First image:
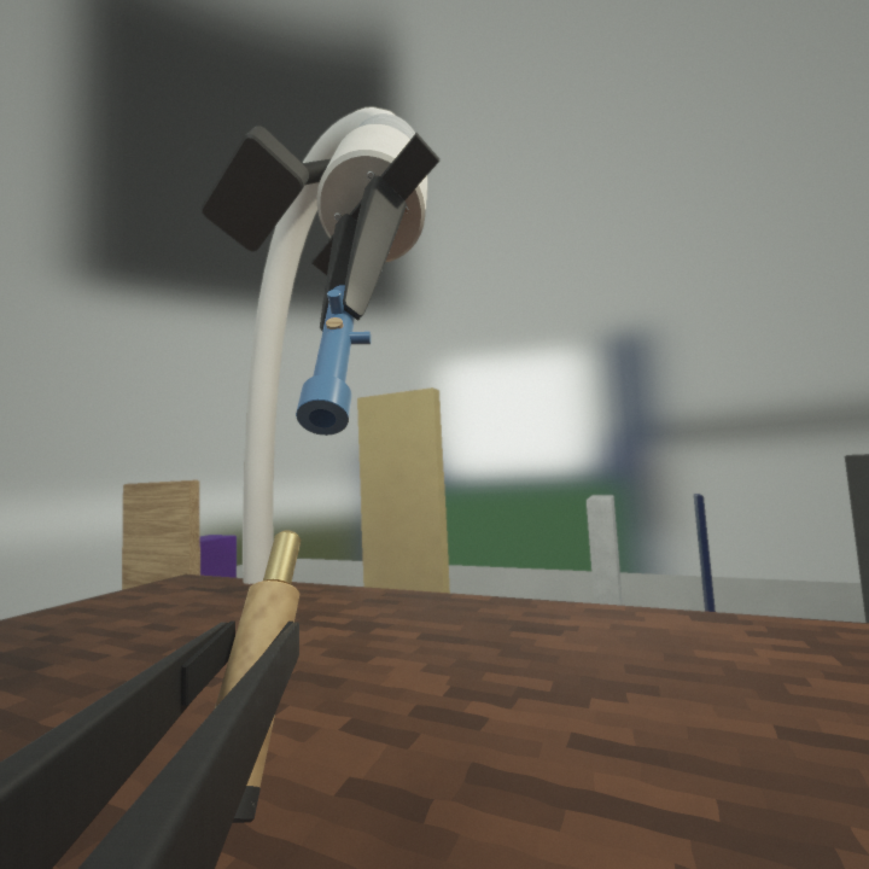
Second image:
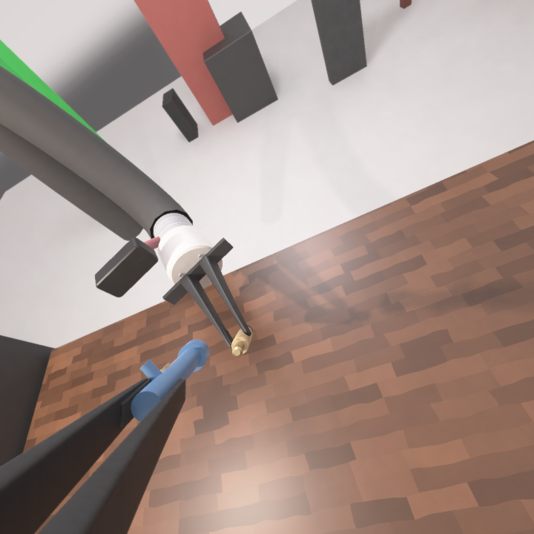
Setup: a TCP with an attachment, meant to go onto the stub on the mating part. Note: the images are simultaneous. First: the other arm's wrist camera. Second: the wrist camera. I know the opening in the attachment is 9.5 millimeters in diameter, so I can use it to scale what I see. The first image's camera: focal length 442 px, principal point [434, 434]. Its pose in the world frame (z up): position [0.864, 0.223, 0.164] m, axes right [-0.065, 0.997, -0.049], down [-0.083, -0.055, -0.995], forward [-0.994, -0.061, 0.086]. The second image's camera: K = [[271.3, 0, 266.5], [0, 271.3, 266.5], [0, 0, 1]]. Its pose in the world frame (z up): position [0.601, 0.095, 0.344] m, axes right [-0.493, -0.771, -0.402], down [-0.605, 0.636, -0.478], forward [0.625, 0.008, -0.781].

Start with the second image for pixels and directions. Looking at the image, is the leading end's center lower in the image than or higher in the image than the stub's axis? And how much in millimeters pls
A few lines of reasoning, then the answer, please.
Leading end at [196, 352], stub at [237, 352]
Gap along the axis ≈ 33.0 mm
Pushed straight on, it lands at [207, 340]
Its miss has a component of 11.9 px up in the image
Scale that way ≈ 1.21 px/mm
Offset = 11.9 / 1.21 = 9.8 mm
=> higher, 9.8 mm
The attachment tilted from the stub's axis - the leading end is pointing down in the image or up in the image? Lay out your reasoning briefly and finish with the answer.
Leading end at [196, 352]
50 mm back along its center line: [172, 378]
If it were straight, that would be at [169, 381]
The difference has a component of 2.6 px up in the image
At about 1.92 px/mm, that's 2.6 / 1.92 = 1.4 mm
Its tail end leans asin(1.4 / 50) = 2° that way, so its leading end points down in the image
=> down
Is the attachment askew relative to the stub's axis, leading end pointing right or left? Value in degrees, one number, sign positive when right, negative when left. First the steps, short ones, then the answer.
Leading end at [196, 352]
50 mm back along its center line: [172, 378]
If it were straight, that would be at [169, 381]
The difference has a component of 3.0 px right
At about 1.89 px/mm, that's 3.0 / 1.89 = 1.6 mm
Its tail end leans asin(1.6 / 50) = 2° that way, so its leading end points left
=> -2
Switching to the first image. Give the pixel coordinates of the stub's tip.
[289, 534]
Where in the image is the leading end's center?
[322, 418]
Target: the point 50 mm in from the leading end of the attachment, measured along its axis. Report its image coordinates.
[337, 336]
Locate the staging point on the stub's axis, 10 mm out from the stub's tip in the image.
[295, 509]
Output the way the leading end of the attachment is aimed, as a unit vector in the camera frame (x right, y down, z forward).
[0.04, 0.74, -0.67]
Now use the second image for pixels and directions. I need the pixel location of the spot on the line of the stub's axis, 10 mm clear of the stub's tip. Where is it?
[235, 356]
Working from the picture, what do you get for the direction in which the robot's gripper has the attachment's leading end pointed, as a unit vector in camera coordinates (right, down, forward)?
[-0.01, 0.04, 1.00]
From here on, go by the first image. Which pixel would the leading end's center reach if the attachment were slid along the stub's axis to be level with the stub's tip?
[304, 495]
